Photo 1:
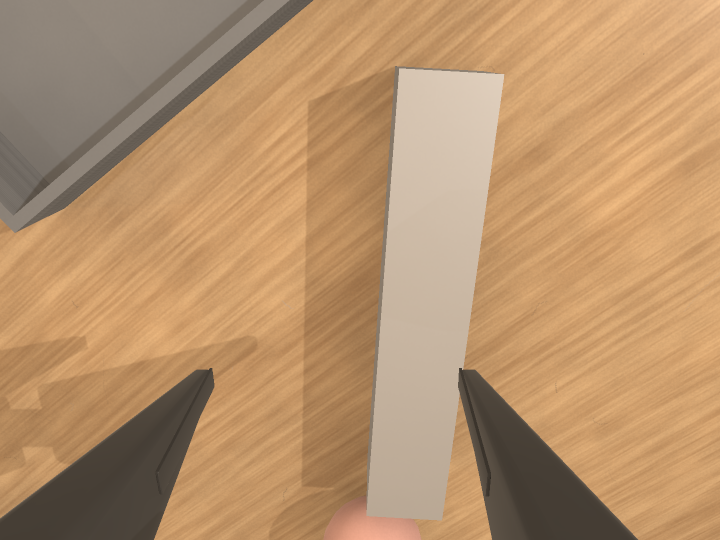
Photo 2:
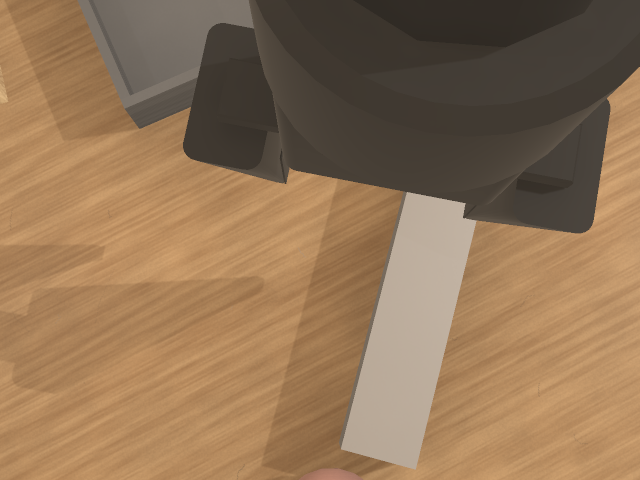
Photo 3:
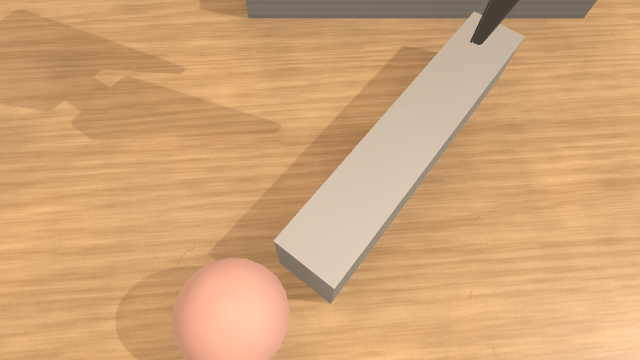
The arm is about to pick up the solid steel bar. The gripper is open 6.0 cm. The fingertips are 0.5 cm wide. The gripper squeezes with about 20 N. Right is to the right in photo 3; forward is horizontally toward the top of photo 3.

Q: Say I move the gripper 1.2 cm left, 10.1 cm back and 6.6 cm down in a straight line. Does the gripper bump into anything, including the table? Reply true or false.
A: true
